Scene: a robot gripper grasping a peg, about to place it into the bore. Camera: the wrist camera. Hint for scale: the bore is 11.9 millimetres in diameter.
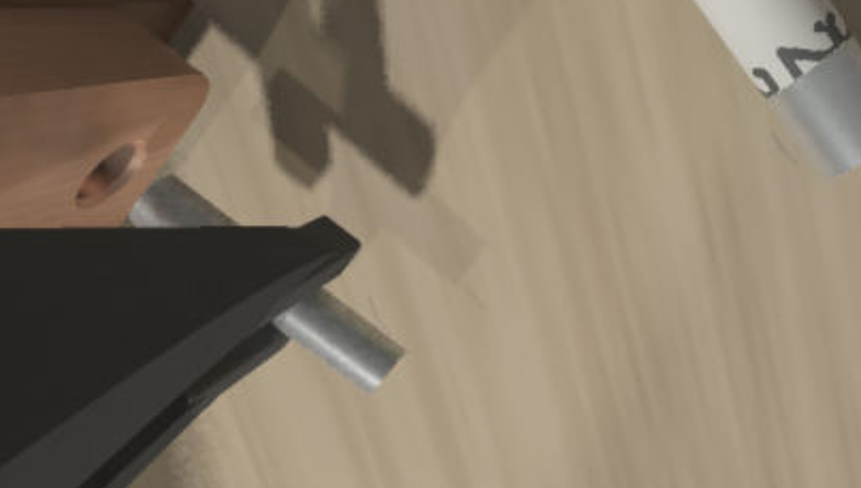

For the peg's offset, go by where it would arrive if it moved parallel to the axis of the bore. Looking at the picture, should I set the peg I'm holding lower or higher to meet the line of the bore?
lower
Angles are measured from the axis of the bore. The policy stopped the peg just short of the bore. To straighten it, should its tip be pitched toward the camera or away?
Its tip should be pitched away from the camera.
